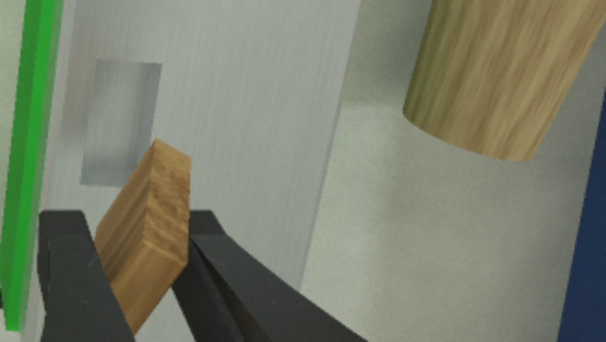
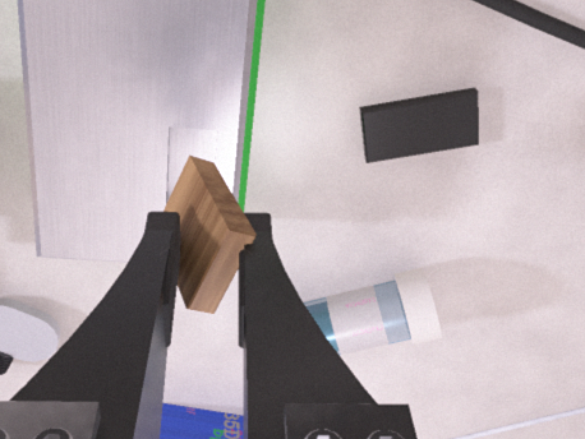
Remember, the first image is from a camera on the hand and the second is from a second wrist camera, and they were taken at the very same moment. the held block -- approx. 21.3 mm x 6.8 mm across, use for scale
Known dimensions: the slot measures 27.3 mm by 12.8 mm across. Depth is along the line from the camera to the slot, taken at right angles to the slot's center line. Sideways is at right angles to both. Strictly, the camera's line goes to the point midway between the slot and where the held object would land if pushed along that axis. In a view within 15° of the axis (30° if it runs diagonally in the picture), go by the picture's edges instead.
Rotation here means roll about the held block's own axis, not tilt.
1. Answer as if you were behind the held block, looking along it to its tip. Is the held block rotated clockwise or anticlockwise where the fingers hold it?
Clockwise

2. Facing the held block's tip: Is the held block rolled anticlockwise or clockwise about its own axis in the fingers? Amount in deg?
Anticlockwise, 26 degrees

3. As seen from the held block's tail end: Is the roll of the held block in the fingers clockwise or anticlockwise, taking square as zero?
Clockwise

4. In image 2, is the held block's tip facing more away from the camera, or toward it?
Away

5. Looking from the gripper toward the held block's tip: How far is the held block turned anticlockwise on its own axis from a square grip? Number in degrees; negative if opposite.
-26
